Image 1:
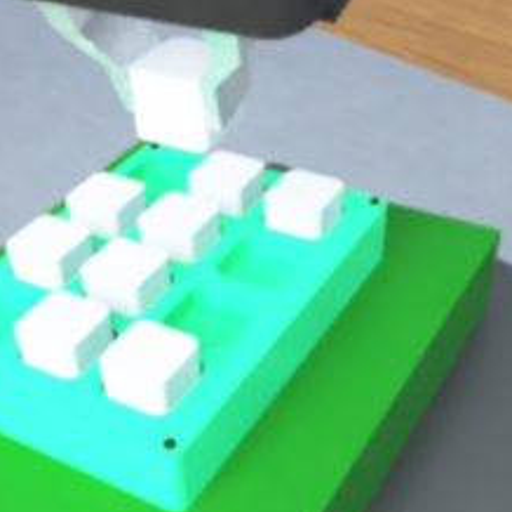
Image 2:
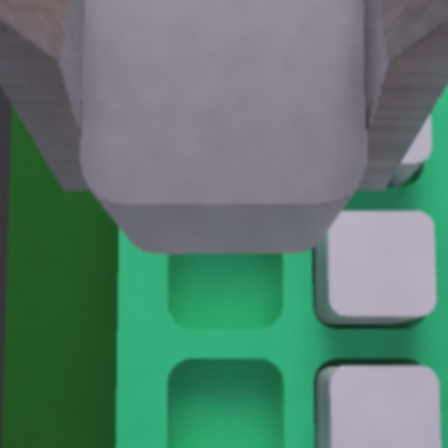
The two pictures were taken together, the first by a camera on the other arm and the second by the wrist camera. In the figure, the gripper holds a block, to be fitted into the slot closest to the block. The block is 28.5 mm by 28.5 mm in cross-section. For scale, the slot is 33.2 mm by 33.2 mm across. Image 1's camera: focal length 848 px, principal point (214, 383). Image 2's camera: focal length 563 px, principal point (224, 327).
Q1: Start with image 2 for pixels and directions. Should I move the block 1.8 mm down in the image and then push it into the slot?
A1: Yes. It's already straight, so go ahead.
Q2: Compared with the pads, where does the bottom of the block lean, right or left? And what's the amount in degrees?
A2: right, 1°
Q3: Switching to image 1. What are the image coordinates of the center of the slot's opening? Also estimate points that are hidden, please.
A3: (210, 314)
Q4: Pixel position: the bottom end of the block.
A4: (191, 125)
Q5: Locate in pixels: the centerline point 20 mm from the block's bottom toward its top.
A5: (186, 67)
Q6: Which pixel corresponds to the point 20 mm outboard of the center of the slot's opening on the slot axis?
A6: (206, 274)
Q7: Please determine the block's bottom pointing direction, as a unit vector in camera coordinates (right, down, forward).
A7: [0.06, 0.72, 0.69]
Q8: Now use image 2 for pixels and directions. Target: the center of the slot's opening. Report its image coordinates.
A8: (225, 271)
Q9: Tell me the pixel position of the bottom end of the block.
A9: (225, 153)
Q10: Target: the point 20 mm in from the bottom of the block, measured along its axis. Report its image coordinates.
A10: (223, 80)
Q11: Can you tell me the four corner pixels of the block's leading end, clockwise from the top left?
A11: (125, 57), (325, 56), (328, 253), (122, 254)
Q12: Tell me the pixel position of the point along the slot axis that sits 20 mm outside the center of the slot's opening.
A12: (225, 257)
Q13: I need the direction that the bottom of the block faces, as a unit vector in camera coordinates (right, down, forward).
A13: [0.01, 0.08, 1.00]
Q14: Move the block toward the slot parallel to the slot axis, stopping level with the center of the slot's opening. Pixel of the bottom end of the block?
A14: (224, 265)
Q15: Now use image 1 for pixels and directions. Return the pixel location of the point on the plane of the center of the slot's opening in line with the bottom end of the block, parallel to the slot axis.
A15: (208, 317)
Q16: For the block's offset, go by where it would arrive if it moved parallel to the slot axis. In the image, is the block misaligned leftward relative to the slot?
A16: Yes
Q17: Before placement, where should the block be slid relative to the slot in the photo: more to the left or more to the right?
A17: It should be slid more to the right.
